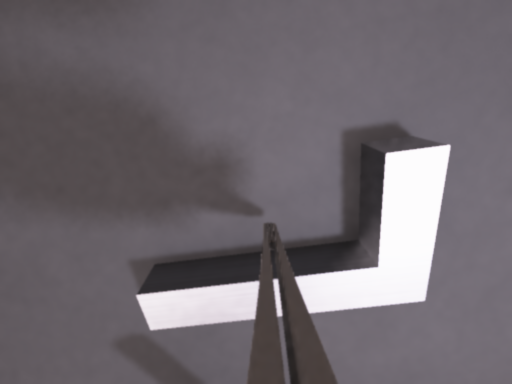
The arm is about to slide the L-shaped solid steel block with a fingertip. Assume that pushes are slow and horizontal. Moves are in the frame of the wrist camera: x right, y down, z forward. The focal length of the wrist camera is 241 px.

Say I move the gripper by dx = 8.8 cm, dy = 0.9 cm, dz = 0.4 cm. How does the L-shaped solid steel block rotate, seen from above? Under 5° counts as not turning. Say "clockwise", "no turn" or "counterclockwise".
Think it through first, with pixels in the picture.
The push goes from [269, 225] to [413, 239].
In the picture, it goes mostly right.
The center of mass is at [308, 260].
The push's line passes above the center of mass.
Pushing right, above the center of mass, turns it clockwise.
Answer: clockwise

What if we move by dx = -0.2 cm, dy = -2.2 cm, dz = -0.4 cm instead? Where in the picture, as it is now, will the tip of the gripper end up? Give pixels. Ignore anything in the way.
[265, 188]

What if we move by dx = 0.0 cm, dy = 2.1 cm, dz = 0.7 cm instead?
[268, 258]

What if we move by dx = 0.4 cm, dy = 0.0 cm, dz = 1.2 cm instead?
[275, 223]
